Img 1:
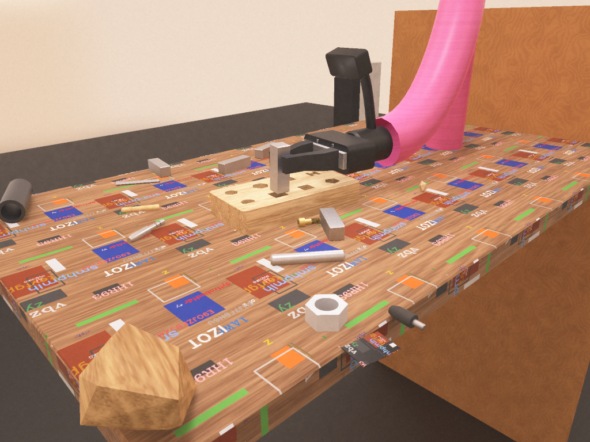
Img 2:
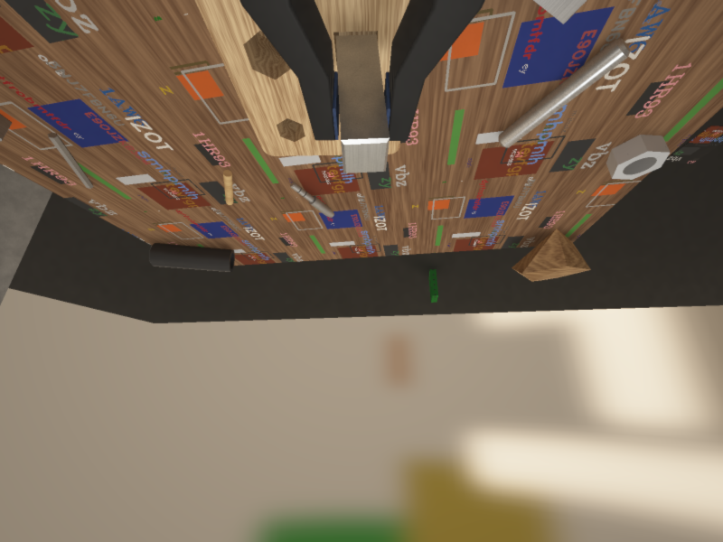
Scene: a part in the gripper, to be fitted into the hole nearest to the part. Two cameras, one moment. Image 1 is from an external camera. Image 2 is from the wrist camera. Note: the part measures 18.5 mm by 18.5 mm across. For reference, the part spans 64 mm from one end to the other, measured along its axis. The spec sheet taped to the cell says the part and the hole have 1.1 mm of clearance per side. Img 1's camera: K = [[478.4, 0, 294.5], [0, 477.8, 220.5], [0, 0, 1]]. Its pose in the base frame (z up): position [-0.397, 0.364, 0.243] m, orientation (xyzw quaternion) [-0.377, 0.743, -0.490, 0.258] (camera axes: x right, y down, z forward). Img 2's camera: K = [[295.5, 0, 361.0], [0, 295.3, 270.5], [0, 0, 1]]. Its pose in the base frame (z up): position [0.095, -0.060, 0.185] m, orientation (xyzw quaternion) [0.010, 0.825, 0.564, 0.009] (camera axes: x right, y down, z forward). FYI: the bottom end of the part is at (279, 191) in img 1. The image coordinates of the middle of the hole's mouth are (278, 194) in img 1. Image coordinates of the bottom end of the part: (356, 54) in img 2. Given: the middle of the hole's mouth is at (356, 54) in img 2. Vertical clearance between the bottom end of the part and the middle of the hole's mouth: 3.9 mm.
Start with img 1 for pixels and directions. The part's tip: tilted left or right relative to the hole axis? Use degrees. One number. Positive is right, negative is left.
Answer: -2

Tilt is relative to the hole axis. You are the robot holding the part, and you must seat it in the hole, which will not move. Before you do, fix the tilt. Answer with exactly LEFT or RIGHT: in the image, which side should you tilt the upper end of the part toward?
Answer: LEFT

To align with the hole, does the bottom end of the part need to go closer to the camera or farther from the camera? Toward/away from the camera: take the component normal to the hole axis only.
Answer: Closer

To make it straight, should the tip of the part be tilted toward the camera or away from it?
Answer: The tip should be tilted 3° toward the camera.

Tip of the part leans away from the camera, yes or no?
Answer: Yes

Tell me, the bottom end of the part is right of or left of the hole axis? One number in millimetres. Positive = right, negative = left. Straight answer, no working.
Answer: 2

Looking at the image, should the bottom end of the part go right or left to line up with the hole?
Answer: Left
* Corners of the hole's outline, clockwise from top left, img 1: (267, 193), (280, 190), (289, 194), (275, 198)
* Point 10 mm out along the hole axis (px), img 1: (277, 187)
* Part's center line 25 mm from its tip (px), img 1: (279, 173)
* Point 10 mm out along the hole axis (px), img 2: (356, 68)
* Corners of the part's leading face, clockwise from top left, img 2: (338, 36), (373, 35), (372, 70), (340, 72)
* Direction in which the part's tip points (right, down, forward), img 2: [-0.06, -0.93, 0.36]
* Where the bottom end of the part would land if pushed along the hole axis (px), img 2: (356, 49)
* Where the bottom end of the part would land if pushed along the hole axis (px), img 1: (279, 193)

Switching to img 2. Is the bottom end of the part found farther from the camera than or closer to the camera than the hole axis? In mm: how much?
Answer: 2 mm closer

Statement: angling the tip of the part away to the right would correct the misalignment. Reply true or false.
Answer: true
